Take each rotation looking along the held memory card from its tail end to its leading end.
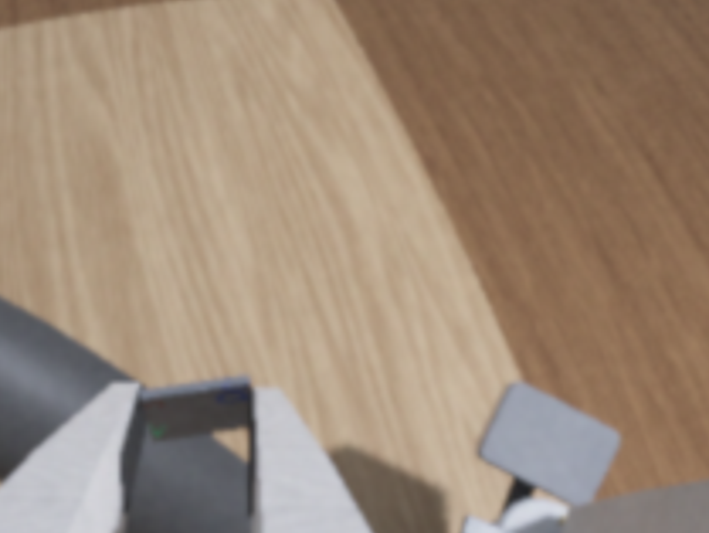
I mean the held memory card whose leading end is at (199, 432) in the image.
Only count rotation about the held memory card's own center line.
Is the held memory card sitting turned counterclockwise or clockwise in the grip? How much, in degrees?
11 deg counterclockwise

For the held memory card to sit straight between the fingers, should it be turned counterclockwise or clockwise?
Clockwise
